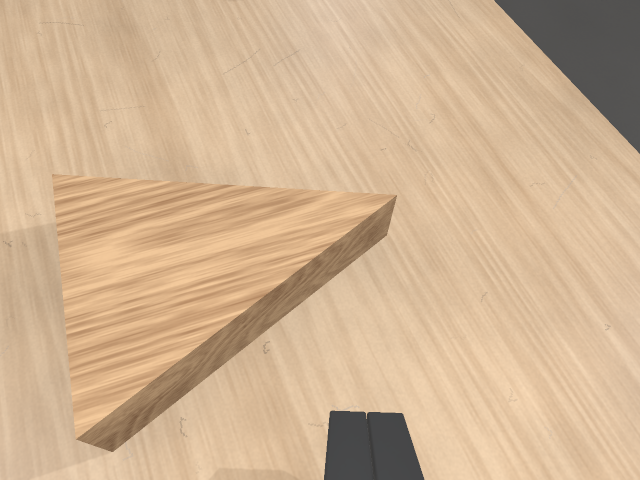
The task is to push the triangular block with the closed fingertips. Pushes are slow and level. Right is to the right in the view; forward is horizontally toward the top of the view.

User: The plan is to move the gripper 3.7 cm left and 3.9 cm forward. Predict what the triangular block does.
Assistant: It slides along with almost no turn.

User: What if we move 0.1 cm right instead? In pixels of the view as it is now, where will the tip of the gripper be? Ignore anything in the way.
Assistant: (370, 458)
